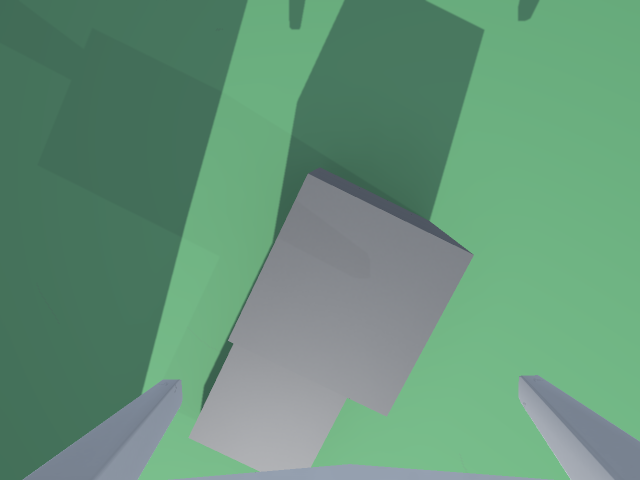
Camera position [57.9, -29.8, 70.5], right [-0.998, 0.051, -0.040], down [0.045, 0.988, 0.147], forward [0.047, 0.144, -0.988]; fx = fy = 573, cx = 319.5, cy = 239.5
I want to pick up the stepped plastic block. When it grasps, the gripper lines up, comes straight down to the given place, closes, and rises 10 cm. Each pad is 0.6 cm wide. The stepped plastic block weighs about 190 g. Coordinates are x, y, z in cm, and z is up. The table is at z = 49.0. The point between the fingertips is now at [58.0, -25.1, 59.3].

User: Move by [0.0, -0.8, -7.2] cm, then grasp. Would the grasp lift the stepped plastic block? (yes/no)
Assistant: yes
